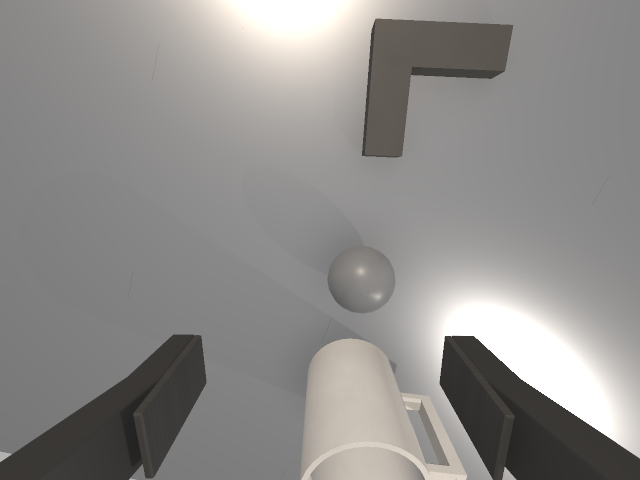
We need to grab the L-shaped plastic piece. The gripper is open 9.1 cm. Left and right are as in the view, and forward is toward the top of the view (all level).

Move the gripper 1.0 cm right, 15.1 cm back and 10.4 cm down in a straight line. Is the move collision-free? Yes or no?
No
